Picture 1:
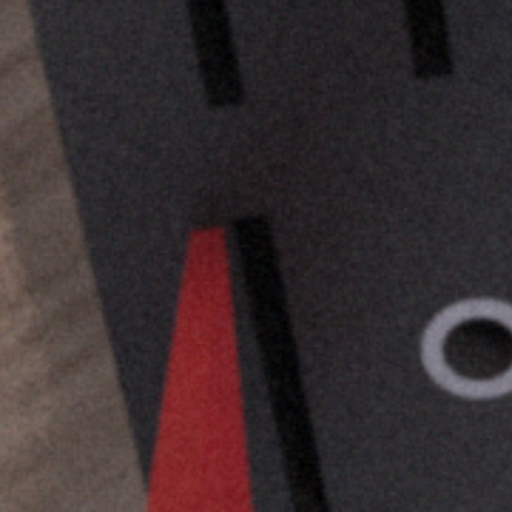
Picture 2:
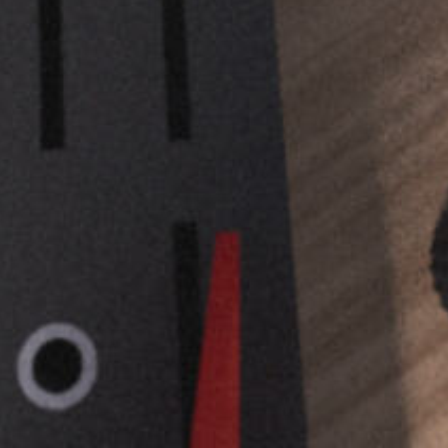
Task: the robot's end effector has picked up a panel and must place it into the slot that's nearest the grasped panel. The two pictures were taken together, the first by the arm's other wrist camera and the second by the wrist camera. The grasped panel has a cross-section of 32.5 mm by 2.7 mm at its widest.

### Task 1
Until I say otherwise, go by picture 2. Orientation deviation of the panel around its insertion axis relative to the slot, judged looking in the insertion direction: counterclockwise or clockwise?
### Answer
clockwise
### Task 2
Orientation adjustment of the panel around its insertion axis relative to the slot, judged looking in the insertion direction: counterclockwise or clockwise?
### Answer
counterclockwise
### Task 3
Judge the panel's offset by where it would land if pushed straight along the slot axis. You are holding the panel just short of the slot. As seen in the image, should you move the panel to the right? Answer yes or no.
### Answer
No
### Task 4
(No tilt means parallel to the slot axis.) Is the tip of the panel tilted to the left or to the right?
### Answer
The tip is tilted to the right.
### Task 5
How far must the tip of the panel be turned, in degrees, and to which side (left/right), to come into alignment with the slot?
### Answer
3 degrees, left
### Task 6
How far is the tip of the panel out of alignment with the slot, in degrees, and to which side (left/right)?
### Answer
3 degrees, right
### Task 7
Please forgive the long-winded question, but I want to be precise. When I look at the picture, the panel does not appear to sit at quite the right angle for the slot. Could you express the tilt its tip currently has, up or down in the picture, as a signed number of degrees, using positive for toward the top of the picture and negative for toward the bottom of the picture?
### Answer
+17°
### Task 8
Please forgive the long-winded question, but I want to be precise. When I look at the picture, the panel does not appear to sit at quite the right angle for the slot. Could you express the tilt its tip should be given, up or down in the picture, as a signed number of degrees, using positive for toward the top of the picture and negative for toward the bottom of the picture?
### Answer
-17°
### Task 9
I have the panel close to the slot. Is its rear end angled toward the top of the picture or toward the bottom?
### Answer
Bottom
